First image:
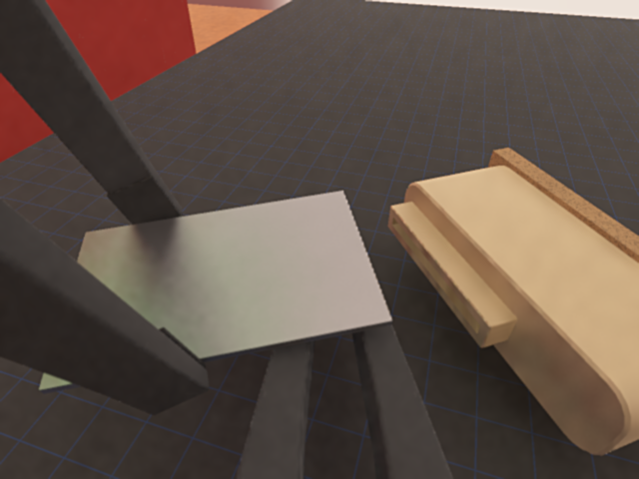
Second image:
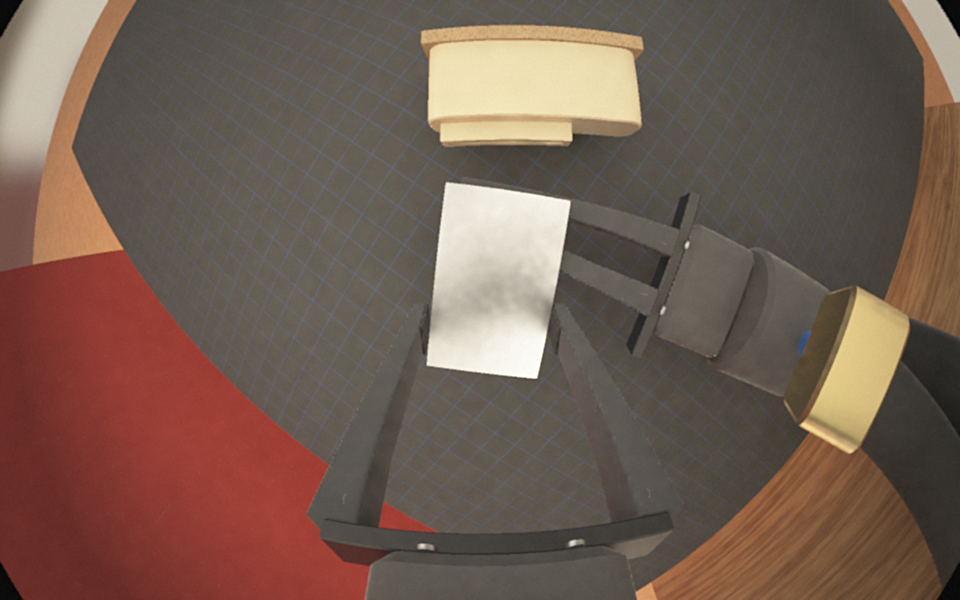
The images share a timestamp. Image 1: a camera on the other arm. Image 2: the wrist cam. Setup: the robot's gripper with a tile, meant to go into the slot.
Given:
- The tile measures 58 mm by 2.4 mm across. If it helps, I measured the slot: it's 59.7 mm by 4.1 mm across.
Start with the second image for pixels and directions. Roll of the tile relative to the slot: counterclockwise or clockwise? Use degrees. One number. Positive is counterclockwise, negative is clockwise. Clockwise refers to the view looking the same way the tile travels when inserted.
-4
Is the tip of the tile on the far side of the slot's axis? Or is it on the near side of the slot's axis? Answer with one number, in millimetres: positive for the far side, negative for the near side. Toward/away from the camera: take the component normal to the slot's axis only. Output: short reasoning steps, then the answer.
The second image: tip at [509, 190], slot at [506, 142]
The first image: tip at [364, 248], slot at [429, 267]
Let g be the gap along the axis, d the offset away from the second image's camera, and s the offset to the right in the second image
s ≈ 0.9 mm
In the second image it looks 22.5 mm out along the axis: 0.97 g + 0.26 d = 22.5
In the first image it looks -11.3 mm across the axis (down is positive): 0.66 d + 0.75 s = -11.3
Solving: g = 28.1 mm, d = -18.1 mm
Answer: -18.1
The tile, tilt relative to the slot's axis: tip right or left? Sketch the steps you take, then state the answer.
Tip at [509, 190]
50 mm back along its center line: [493, 294]
If it were straight, that would be at [509, 297]
The difference has a component of 15.8 px left
At about 2.1 px/mm, that's 15.8 / 2.1 = 7.5 mm
Its tail end leans asin(7.5 / 50) = 9° that way, so its tip points right
Answer: Right
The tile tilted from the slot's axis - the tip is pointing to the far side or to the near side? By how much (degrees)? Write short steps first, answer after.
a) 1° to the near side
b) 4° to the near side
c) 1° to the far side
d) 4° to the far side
If it were straight, the tile would be seen about 83° from end-on
It's seen about 87° from end-on
Its tail end leans 87 - 83 = 4° to the far side, so its tip points to the near side
Answer: b
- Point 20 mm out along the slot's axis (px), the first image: [380, 280]
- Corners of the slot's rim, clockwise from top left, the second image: [448, 143], [564, 142], [562, 144], [449, 145]
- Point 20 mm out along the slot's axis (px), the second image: [507, 179]
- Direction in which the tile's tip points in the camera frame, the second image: [0.13, -0.95, -0.27]
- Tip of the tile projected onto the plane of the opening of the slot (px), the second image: [507, 132]
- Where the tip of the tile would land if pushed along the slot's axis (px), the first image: [440, 230]
